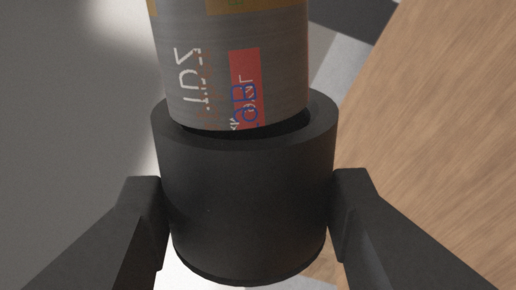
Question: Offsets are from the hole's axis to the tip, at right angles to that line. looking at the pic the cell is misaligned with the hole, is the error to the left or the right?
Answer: to the left
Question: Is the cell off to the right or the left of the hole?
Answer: It's off to the left.
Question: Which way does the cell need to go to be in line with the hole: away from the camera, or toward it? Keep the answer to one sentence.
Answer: It needs to go away from the camera.
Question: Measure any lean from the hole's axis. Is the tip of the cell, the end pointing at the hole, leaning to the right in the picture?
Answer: Yes
